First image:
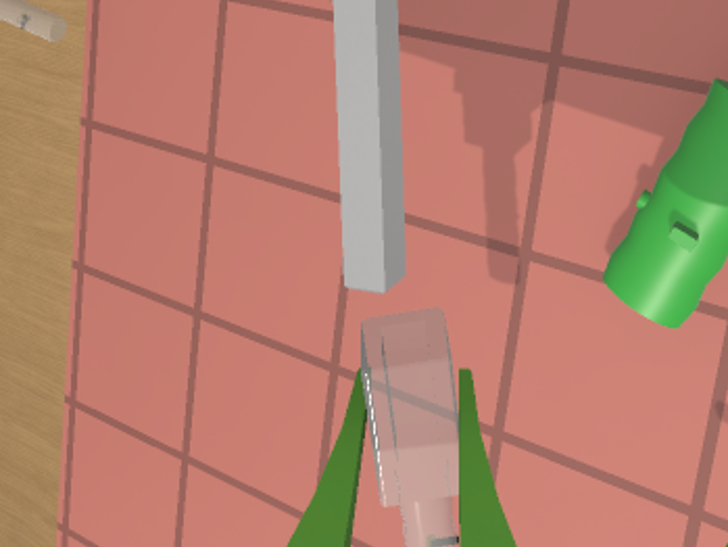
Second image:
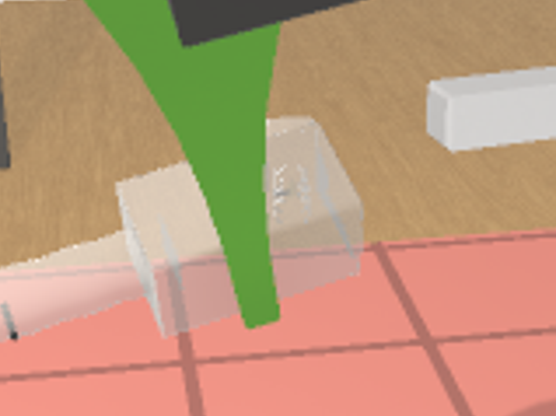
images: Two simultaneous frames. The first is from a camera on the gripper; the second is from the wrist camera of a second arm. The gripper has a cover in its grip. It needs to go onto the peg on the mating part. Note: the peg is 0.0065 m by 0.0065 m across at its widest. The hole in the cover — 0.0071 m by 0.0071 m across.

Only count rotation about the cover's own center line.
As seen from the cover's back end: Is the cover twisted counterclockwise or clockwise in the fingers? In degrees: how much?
Clockwise, 6°
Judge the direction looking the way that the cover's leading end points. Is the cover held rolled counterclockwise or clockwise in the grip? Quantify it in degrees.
Clockwise, 6°
